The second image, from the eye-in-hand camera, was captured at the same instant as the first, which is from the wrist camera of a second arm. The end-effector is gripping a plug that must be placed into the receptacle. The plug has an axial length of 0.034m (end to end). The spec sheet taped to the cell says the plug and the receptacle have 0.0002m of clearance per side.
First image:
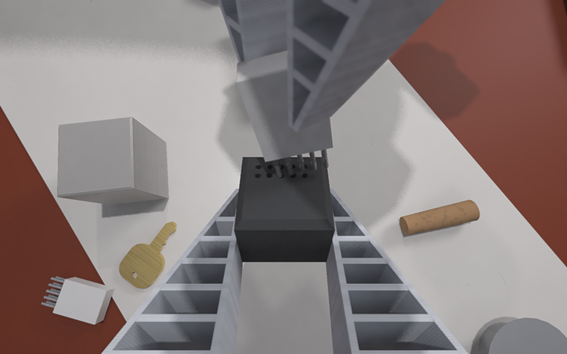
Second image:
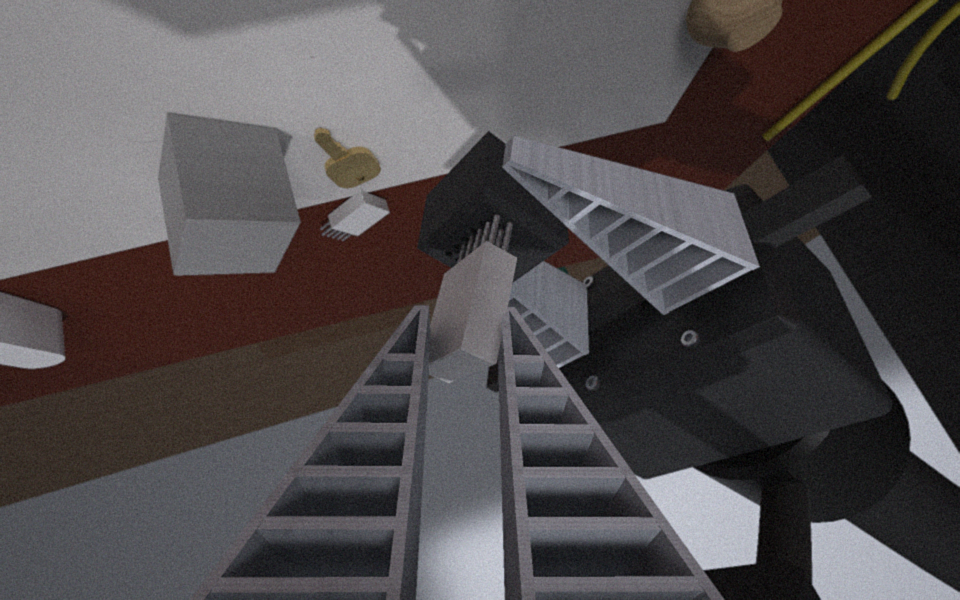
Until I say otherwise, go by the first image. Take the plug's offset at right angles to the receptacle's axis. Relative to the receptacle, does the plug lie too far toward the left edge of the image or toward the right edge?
It lies too far toward the right edge.
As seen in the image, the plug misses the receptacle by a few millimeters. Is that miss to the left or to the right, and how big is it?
To the right, 6.3 mm
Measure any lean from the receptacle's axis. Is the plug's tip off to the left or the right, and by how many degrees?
The right, 12°
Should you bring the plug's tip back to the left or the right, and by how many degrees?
The left, 12°
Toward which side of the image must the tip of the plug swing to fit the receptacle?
Left
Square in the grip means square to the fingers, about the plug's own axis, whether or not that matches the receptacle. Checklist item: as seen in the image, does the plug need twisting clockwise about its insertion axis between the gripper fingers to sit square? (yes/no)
No
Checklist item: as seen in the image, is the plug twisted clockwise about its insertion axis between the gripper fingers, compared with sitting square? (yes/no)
Yes
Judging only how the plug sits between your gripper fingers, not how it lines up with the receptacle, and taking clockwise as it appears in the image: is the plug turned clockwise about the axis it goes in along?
Yes
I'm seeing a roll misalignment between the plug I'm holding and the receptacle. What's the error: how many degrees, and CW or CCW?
5° CCW
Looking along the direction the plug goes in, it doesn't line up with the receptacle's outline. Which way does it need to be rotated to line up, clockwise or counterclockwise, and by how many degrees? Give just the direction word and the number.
clockwise 5
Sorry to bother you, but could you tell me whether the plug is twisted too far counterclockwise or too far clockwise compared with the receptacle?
Counterclockwise
